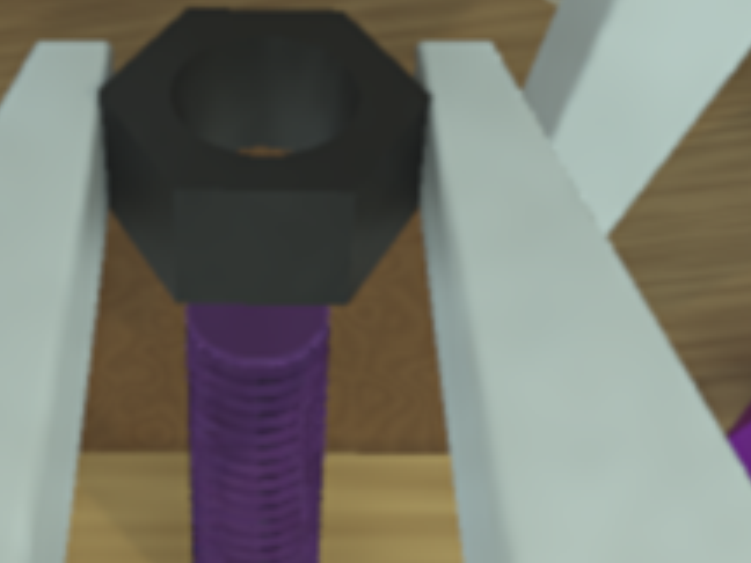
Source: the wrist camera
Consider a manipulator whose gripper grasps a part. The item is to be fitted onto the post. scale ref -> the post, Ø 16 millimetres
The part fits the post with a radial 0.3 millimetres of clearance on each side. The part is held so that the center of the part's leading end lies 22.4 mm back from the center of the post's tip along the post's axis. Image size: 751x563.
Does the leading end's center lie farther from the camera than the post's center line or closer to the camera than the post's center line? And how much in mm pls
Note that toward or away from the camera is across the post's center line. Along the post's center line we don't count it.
9 mm closer

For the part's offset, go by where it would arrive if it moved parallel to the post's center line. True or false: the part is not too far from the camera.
True

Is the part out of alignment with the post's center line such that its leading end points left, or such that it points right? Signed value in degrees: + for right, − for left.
-0.6
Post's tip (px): [257, 307]
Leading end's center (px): [262, 206]
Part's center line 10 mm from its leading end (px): [264, 124]
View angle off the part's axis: 47.2°
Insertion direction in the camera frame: [-0.01, 0.81, 0.58]
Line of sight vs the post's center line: 44.6°
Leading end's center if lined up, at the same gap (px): [259, 145]
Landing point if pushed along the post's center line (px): [260, 371]
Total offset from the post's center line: 9 mm
